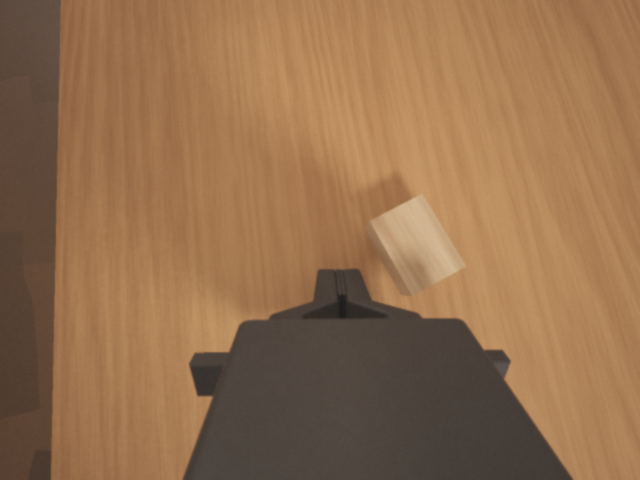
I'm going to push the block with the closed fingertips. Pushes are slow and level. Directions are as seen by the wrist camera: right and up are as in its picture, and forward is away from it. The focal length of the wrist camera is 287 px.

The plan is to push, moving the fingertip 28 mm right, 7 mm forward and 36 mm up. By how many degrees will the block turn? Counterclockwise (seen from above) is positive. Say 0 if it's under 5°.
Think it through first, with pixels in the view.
The push goes from (338, 285) to (388, 216).
In the view, it goes mostly up.
The center of mass is at (411, 246).
The push's line passes left of the center of mass.
Pushing up, left of the center of mass, turns it clockwise.
Answer: -25
